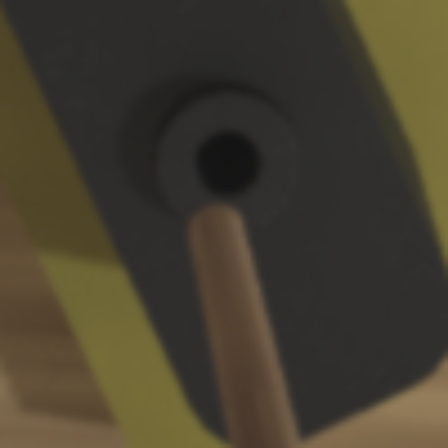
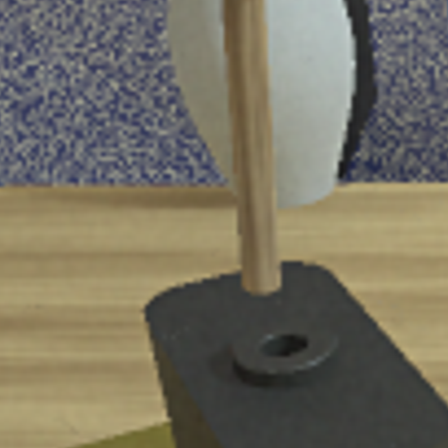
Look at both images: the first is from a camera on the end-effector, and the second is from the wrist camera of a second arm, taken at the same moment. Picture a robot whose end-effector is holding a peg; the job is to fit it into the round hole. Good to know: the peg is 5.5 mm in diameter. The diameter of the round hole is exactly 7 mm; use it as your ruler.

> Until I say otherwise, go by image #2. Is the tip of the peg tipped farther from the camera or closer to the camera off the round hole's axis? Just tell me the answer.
farther

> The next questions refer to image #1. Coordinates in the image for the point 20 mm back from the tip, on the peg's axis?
(240, 339)

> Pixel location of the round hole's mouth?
(226, 165)

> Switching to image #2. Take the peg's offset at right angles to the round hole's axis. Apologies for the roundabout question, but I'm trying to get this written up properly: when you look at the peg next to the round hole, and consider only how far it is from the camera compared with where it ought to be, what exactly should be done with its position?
Move it farther from the camera

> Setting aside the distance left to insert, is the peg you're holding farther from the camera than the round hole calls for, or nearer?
Nearer

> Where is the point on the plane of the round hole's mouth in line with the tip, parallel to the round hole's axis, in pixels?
(272, 351)

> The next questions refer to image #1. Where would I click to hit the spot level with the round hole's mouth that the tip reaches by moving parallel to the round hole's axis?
(213, 183)

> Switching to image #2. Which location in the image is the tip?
(261, 285)

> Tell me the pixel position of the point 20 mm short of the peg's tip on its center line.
(253, 159)

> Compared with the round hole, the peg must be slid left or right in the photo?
Right

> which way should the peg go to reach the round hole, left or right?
right

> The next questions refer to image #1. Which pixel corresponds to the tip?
(215, 229)

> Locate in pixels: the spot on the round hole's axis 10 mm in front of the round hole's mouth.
(228, 206)

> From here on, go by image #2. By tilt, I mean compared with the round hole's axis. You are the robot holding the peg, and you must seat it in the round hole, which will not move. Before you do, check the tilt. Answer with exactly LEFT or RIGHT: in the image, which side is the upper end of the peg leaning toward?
RIGHT

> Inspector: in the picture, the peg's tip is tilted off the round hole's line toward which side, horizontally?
Left

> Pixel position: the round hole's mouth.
(282, 344)

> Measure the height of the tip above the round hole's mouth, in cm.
1.10

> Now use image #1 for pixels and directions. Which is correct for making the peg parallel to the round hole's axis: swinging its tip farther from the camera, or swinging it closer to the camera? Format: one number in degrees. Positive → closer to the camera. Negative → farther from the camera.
-3
